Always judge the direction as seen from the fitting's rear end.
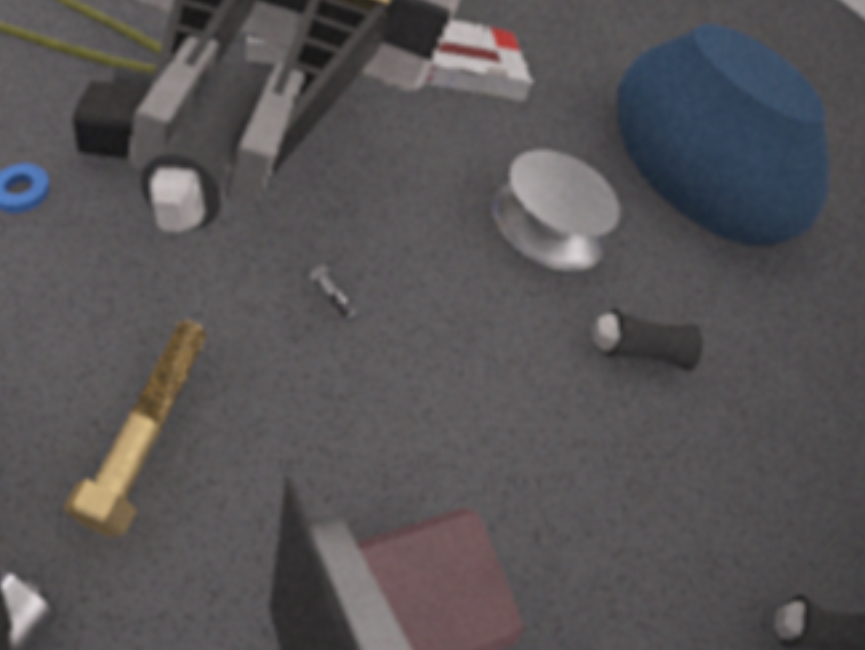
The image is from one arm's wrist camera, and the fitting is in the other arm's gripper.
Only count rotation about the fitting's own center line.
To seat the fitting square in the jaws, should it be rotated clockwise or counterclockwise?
counterclockwise

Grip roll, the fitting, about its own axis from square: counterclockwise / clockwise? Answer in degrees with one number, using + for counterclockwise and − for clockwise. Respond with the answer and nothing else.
-19
